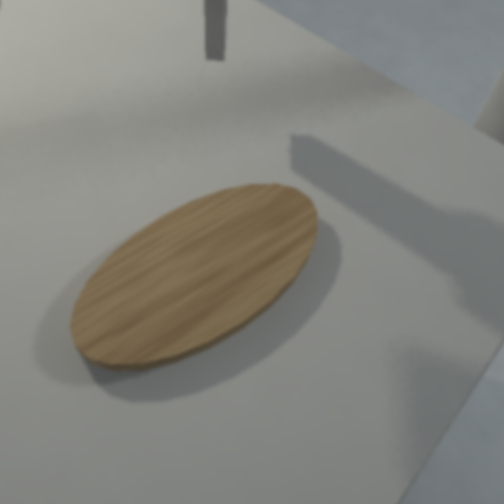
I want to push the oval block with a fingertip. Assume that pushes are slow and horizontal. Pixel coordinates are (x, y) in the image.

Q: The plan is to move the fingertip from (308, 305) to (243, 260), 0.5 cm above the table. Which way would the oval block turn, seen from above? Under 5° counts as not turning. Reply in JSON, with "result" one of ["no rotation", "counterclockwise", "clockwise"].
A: {"result": "counterclockwise"}
